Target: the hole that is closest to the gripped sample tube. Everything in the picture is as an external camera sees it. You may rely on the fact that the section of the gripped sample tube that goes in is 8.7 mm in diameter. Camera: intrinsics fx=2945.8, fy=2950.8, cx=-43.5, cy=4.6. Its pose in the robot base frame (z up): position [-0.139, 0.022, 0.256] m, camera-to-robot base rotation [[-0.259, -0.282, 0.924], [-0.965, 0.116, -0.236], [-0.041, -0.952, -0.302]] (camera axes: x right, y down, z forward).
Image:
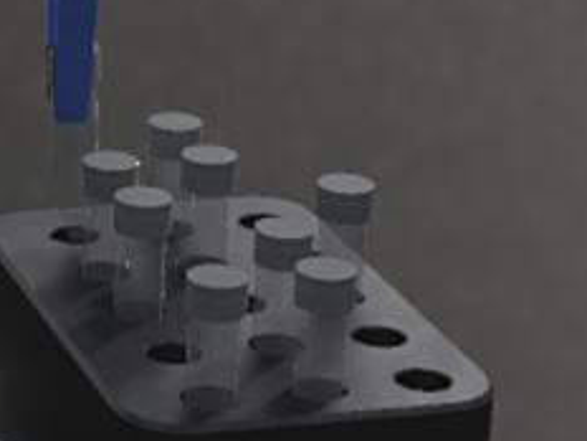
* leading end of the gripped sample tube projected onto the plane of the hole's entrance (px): (78, 244)

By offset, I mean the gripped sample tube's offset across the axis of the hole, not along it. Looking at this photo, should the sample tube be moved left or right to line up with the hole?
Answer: It should be moved left.

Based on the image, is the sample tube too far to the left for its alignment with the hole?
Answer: No
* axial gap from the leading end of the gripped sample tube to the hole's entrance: 1.2 mm
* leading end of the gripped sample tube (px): (78, 238)
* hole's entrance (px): (74, 234)
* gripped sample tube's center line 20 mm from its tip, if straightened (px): (83, 140)

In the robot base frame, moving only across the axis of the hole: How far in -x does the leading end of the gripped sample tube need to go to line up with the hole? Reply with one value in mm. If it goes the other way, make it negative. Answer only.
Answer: -5.0

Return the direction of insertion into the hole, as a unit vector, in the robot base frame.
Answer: [0.00, 0.08, -1.00]

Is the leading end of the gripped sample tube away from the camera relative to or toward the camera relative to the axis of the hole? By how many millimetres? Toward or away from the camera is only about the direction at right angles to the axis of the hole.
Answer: toward, 5.0 mm

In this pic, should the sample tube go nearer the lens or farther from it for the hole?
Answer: Farther
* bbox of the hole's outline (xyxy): [49, 225, 99, 244]

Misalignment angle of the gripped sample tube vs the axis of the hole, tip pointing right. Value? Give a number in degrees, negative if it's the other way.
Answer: 4

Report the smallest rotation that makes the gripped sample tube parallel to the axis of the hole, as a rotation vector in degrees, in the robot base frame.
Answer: [5, 2, 0]
